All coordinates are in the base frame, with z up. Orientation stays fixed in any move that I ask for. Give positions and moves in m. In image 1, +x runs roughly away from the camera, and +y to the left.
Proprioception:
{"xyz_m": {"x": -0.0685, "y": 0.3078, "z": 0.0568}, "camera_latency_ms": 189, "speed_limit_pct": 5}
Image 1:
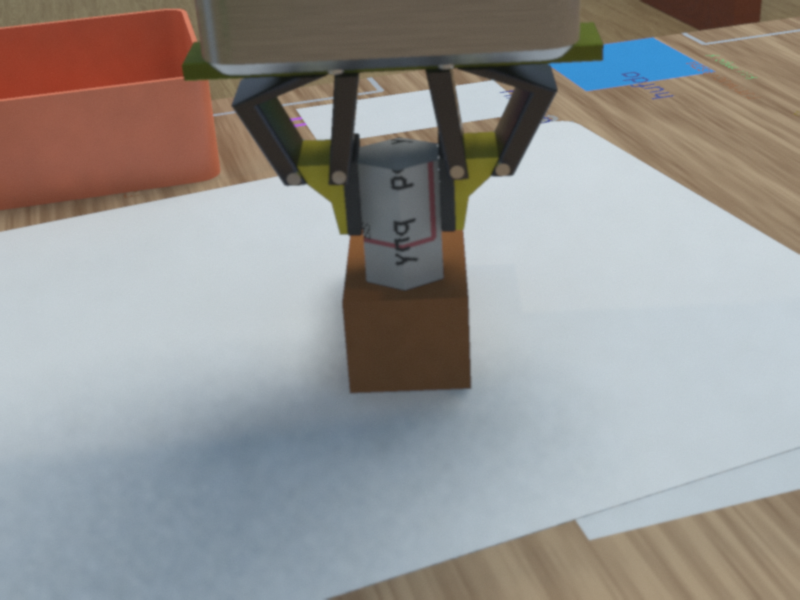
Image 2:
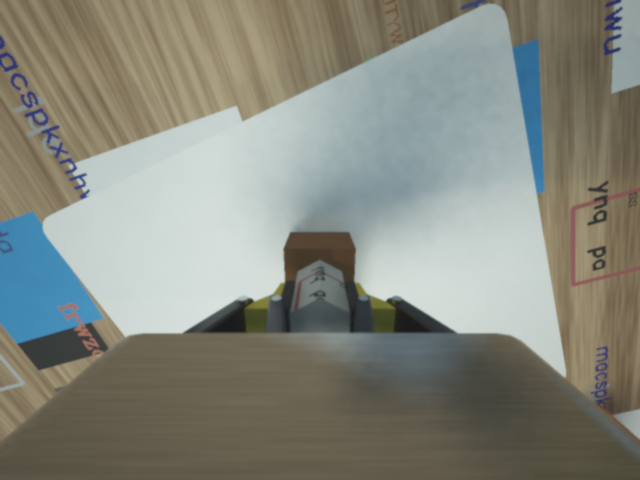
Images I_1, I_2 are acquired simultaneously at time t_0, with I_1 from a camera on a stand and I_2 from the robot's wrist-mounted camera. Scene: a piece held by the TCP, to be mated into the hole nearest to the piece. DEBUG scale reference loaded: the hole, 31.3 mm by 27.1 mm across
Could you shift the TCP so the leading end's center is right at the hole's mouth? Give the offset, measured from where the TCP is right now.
{"x": 0.0000, "y": 0.0000, "z": -0.0002}
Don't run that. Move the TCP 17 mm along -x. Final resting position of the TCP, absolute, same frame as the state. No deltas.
{"x": -0.0855, "y": 0.3078, "z": 0.0568}
